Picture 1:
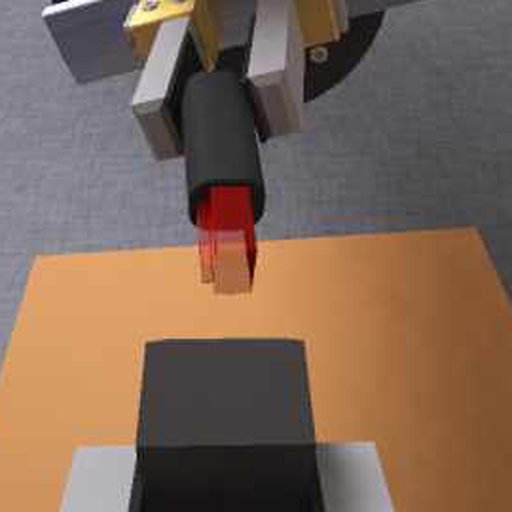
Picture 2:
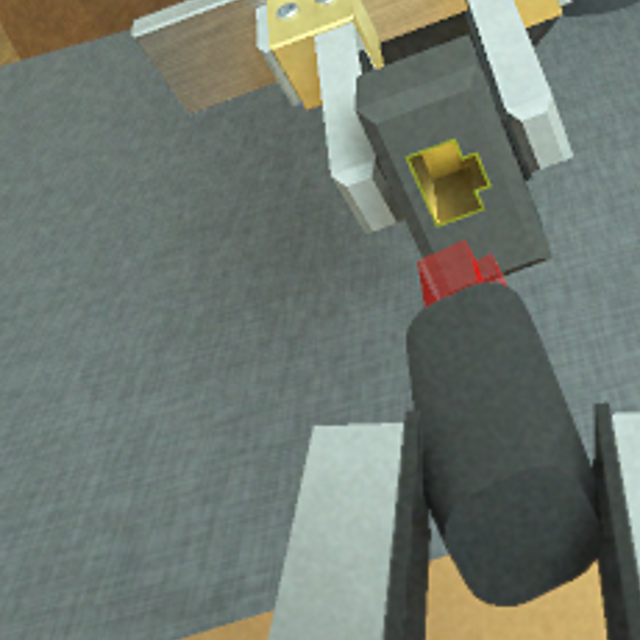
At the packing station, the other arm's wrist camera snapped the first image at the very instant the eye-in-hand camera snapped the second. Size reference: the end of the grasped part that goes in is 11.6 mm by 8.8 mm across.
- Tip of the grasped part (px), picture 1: x=235, y=274
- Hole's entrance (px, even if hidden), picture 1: x=234, y=397
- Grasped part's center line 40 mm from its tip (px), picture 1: x=216, y=118
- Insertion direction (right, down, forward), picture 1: [0.02, 0.68, -0.73]
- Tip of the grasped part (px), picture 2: x=460, y=287
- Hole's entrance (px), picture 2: x=445, y=183
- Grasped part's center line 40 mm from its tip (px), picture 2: x=508, y=476
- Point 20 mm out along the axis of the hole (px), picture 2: x=455, y=252
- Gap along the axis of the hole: 25.5 mm
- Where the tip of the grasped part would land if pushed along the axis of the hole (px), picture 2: x=446, y=194
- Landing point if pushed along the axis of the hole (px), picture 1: x=238, y=405
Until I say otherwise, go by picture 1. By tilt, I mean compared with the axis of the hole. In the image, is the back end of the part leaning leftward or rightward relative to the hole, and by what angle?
Leftward, 4°
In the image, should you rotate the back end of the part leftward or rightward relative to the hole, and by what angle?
Rightward, 4°
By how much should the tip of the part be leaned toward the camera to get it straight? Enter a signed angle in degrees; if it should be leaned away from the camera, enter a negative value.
7°
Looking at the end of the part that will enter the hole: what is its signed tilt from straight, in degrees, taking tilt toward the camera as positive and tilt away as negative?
-7°
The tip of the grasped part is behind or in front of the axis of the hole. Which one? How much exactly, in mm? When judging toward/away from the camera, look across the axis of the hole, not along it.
Behind, 1.8 mm
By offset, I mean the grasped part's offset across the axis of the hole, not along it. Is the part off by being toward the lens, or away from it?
Away from the lens, 1.8 mm.
